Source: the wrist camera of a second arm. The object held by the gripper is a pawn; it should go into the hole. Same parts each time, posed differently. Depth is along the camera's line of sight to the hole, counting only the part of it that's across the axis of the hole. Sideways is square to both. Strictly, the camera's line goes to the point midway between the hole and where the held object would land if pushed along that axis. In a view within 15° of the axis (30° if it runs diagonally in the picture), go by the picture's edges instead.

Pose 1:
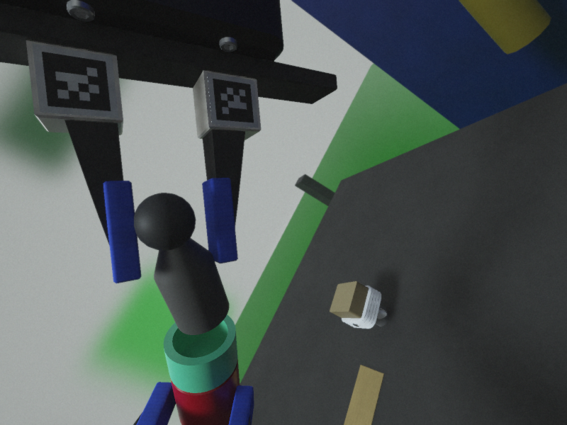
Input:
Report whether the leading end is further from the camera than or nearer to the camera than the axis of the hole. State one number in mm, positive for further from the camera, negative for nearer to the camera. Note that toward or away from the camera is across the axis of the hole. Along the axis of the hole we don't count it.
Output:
+0.3
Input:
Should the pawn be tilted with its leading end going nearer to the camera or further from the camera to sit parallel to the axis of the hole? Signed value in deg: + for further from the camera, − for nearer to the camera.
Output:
-2
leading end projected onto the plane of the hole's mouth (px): (206, 332)

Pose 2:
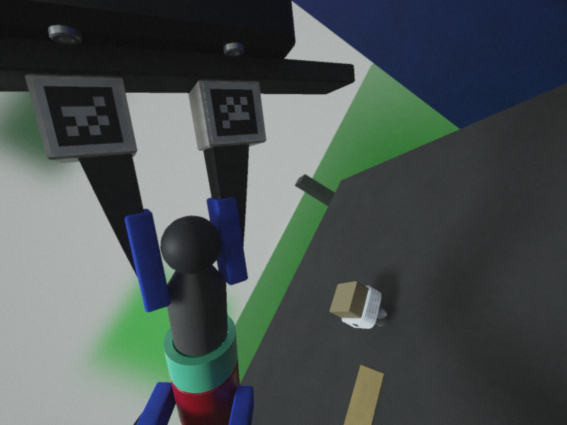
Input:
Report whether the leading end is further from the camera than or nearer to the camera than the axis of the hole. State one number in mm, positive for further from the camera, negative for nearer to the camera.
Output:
-2.0
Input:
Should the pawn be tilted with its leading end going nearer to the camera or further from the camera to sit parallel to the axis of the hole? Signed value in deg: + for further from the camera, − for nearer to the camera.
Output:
-7
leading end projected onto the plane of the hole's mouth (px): (202, 338)

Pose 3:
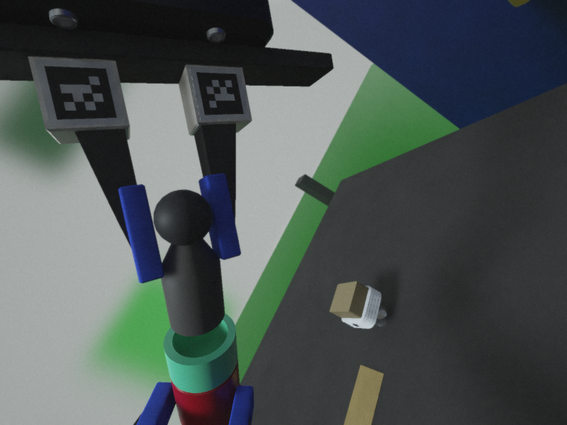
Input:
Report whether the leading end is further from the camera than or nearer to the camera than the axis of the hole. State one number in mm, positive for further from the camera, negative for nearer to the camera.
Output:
0.0
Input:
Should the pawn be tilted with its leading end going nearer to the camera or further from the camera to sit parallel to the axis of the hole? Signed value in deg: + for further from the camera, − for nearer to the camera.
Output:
0
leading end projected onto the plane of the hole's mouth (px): (200, 334)

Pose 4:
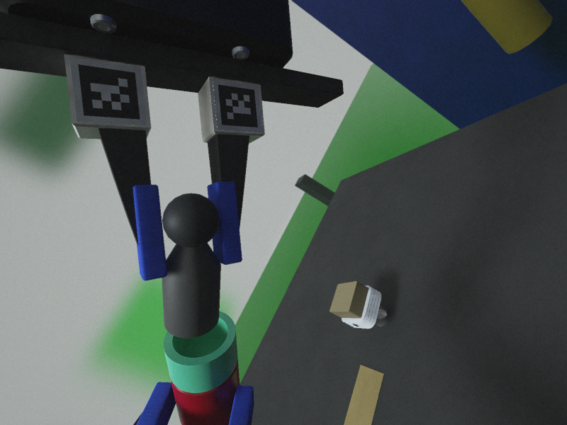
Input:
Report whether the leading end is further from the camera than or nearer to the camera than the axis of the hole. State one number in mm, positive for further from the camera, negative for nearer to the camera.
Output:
+1.2
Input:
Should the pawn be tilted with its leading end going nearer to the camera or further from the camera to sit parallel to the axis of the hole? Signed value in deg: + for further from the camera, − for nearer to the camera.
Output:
0
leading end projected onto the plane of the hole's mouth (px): (194, 333)

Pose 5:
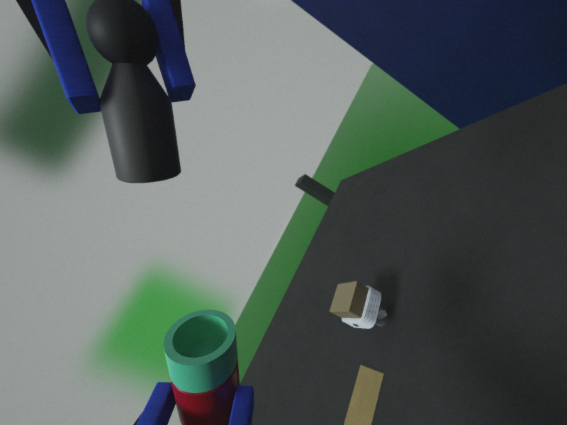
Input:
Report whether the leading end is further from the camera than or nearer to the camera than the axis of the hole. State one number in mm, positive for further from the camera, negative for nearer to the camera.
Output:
+13.5
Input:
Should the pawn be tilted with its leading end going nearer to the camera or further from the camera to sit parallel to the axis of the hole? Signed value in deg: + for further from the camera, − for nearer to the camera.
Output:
+1
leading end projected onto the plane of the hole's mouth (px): (175, 313)

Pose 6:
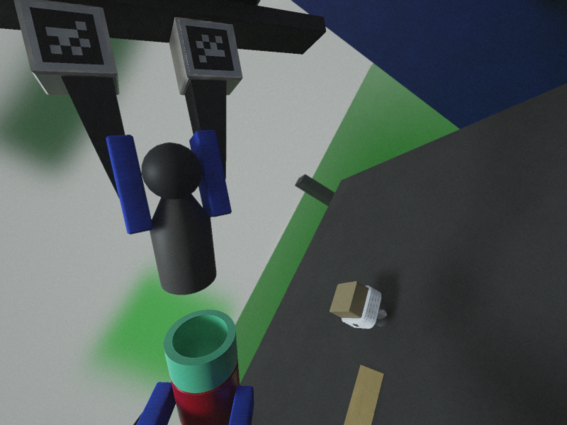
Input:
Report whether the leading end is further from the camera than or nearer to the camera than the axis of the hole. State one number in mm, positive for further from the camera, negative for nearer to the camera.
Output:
+5.2
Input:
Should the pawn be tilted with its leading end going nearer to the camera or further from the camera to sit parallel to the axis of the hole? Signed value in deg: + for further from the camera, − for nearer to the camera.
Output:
0
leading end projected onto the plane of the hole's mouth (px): (196, 324)

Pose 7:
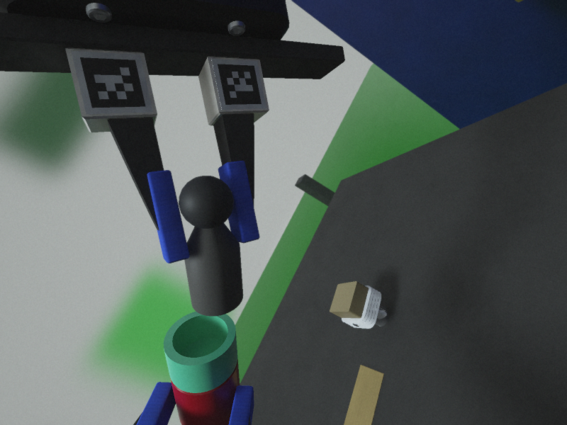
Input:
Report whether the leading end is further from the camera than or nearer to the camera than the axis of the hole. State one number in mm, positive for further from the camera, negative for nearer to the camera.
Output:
+3.8
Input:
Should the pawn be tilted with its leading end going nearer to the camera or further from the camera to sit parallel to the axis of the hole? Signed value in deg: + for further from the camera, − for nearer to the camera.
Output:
0
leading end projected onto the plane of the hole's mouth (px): (220, 321)

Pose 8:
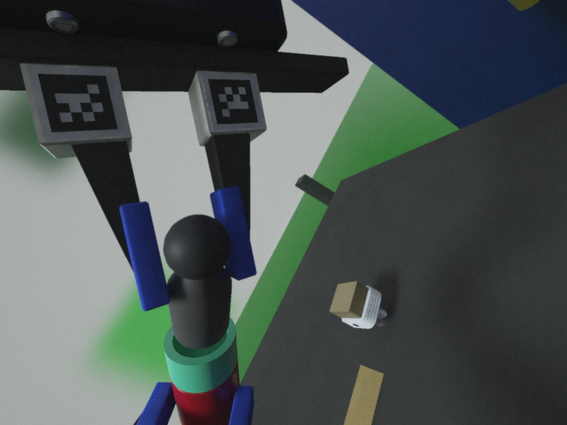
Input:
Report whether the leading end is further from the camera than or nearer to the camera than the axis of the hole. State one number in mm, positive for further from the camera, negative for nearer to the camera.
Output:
-3.1
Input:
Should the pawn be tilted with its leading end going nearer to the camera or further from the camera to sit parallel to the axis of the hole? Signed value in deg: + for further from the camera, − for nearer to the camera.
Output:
-18
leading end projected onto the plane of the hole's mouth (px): (204, 340)
